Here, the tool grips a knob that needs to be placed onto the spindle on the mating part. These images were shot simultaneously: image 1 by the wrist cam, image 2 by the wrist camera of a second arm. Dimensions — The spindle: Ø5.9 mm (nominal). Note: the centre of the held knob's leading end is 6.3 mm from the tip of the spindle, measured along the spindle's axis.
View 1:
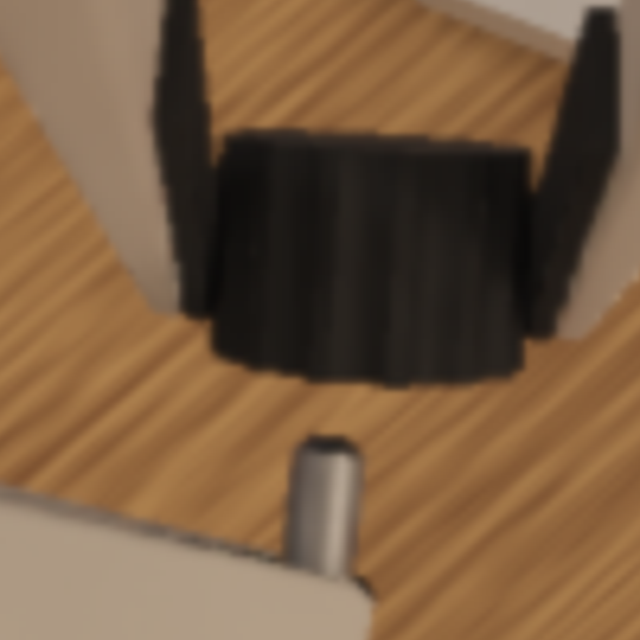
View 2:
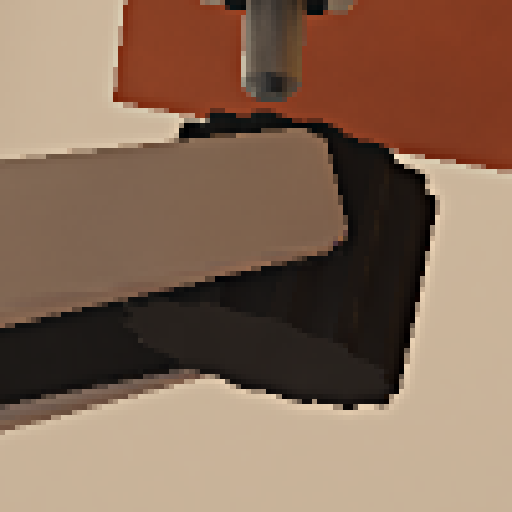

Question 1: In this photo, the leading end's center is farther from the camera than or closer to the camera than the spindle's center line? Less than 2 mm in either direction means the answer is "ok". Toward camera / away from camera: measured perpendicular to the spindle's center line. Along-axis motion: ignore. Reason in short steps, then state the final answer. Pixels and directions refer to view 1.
View 1: leading end at (365, 358), spindle at (331, 435)
View 2: leading end at (305, 172), spindle at (270, 97)
Let g be the gap along the axis, d the offset away from view 1's camera, and s the offset to the right in view 1
s ≈ 2.1 mm
In view 1 it looks 6.3 mm out along the axis: 1.0 g = 6.3
In view 2 it looks 3.8 mm across the axis (right is positive): 1.0 d - 0.06 s = 3.8
Solving: g = 6.3 mm, d = 3.9 mm
Answer: farther
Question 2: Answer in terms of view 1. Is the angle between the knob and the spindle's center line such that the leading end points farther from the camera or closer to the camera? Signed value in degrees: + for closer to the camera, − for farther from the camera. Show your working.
If it were straight, the knob would be seen about 92° from end-on
It's seen about 80° from end-on
Its tail end leans 92 - 80 = 12° closer to the camera, so its leading end points farther from the camera
Answer: -12
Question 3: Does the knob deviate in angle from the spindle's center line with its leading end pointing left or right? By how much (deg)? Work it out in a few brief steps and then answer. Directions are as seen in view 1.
Leading end at (365, 358)
10 mm back along its center line: (372, 234)
If it were straight, that would be at (378, 234)
The difference has a component of 6.5 px left
At about 12.32 px/mm, that's 6.5 / 12.32 = 0.5 mm
Its tail end leans asin(0.5 / 10) = 3° that way, so its leading end points right
Answer: right, 3 degrees
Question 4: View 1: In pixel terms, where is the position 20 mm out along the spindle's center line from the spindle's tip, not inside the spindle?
(358, 181)
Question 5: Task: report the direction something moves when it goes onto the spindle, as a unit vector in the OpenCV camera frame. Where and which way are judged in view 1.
[-0.11, 0.97, -0.22]
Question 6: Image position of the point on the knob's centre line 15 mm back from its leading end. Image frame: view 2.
(265, 328)
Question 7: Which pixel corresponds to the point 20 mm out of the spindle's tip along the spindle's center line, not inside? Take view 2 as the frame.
(258, 313)
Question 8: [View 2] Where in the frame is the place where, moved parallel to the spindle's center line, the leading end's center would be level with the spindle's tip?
(308, 108)
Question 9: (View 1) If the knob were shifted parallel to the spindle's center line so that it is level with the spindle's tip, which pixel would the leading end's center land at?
(357, 438)
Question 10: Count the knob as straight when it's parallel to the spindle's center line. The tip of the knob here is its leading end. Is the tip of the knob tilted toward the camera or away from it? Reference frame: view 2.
away
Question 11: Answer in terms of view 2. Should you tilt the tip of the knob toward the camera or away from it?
toward
